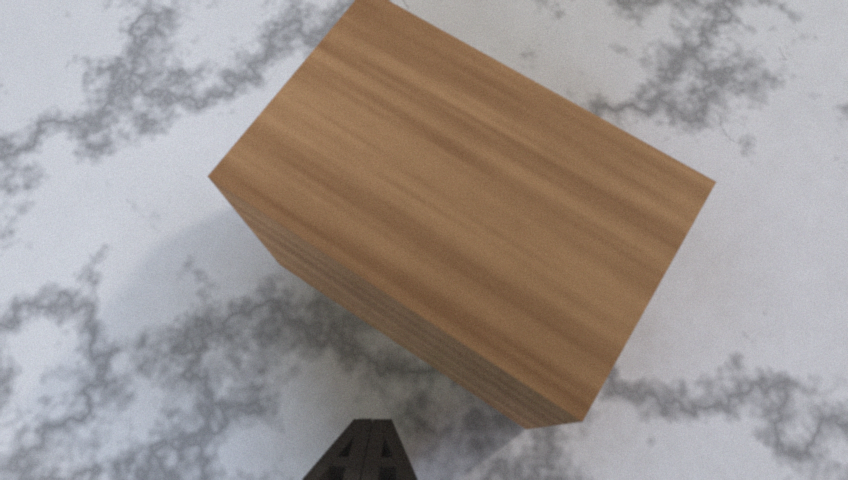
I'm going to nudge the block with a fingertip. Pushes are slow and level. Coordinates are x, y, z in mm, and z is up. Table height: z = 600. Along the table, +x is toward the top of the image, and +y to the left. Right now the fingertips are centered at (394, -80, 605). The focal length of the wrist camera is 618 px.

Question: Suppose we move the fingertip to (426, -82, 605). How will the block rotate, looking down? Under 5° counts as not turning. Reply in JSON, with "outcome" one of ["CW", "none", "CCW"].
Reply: {"outcome": "CW"}
